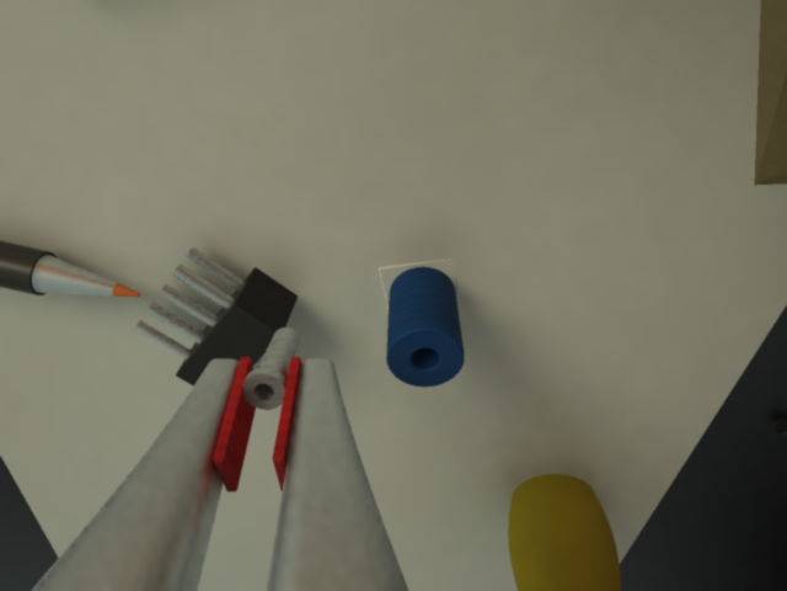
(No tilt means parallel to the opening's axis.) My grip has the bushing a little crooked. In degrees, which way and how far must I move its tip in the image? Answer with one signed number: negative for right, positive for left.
3°
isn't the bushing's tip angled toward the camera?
no
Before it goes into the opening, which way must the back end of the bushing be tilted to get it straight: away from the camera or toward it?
The back end must be tilted 9° away from the camera.
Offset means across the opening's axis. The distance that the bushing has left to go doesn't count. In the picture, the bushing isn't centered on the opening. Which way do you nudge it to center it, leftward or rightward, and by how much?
Rightward, 30.8 mm
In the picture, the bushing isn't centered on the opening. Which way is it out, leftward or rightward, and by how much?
Leftward, 30.8 mm
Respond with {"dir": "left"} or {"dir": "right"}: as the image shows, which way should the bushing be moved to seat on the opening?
{"dir": "right"}
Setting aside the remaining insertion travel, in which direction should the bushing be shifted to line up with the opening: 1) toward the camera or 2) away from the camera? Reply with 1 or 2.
2
